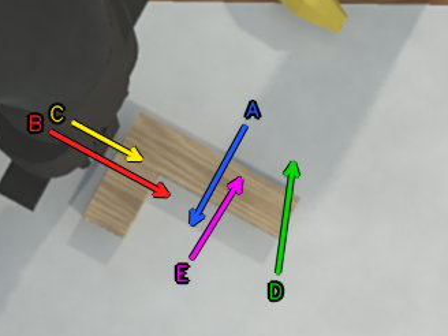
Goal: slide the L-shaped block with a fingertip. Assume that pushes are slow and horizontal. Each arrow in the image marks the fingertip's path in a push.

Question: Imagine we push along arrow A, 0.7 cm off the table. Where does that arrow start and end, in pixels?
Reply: From (244, 126) to (192, 223)

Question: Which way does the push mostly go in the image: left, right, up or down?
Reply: down

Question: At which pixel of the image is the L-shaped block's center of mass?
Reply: (183, 181)

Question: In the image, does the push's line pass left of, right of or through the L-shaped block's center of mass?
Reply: Right of it

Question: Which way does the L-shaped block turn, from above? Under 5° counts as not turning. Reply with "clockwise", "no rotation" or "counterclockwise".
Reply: clockwise
